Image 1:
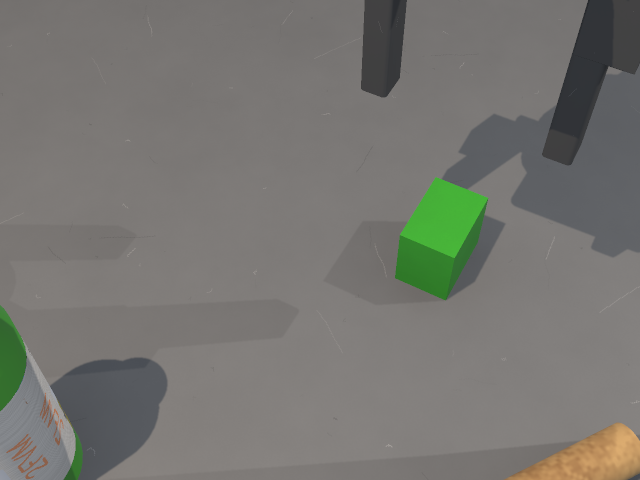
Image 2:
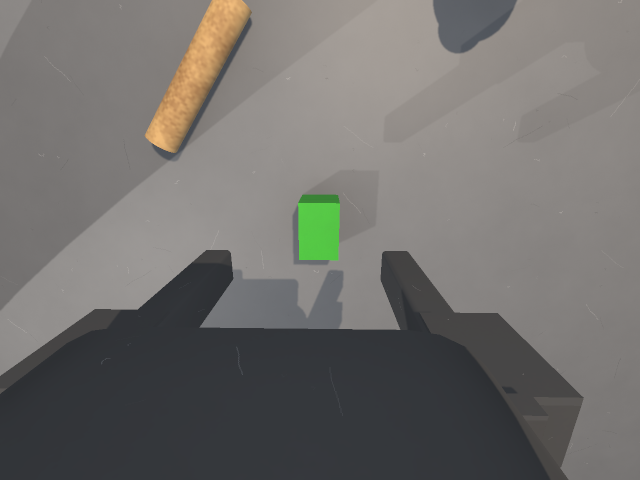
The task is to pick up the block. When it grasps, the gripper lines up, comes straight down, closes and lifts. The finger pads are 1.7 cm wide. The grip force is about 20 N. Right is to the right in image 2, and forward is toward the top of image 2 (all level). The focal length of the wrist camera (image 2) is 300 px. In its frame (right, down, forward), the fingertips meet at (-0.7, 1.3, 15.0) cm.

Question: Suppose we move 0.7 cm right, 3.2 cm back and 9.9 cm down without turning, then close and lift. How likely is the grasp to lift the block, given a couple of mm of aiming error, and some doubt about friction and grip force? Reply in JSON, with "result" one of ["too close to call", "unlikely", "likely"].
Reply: {"result": "too close to call"}
